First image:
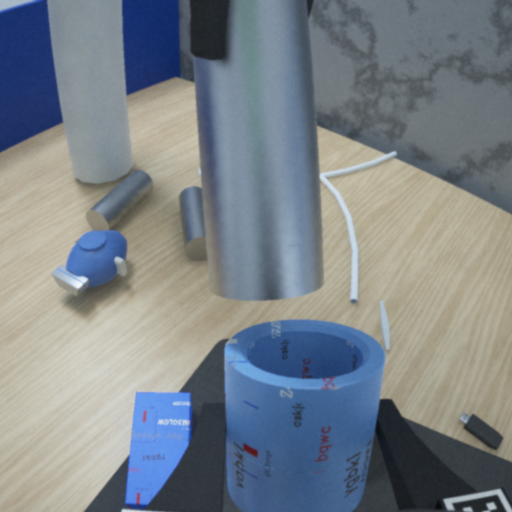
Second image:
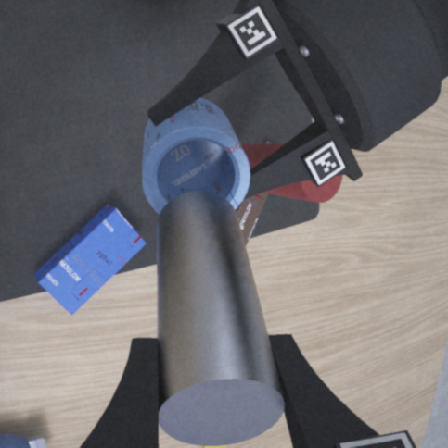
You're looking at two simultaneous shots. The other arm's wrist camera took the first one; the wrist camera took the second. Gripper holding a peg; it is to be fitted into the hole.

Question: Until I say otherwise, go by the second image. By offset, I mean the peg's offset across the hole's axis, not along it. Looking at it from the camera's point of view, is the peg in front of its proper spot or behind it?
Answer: behind
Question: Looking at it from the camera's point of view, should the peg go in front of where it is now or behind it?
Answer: front
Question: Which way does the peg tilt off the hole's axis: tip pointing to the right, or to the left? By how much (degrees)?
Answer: Right, 1 degree
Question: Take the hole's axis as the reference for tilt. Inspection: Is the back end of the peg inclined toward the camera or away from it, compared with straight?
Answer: The back end is inclined 4° away from the camera.
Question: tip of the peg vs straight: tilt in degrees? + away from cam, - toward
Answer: -4°
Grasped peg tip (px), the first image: [266, 284]
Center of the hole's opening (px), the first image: [305, 347]
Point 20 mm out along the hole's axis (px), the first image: [308, 276]
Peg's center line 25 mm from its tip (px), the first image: [261, 191]
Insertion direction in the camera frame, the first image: [0.00, 0.97, 0.25]
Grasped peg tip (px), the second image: [197, 226]
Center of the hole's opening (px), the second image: [196, 179]
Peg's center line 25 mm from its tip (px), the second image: [203, 268]
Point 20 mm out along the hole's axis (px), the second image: [201, 201]
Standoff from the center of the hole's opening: 16 mm
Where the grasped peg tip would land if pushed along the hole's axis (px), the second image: [194, 207]
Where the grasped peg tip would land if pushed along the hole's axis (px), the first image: [265, 337]
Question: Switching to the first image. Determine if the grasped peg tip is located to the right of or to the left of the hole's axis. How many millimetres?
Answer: Left, 11 mm
